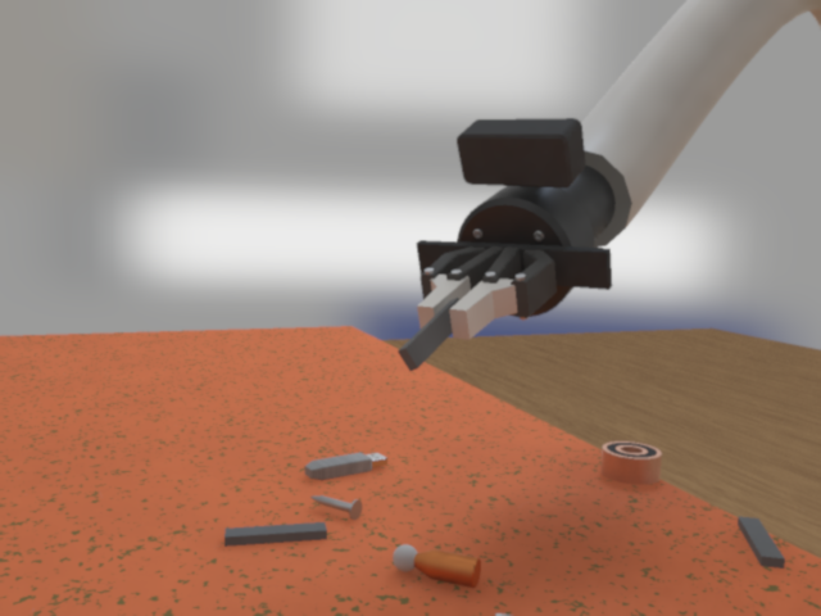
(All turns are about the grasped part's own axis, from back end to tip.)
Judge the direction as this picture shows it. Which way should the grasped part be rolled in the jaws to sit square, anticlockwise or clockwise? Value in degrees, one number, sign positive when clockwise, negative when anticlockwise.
26
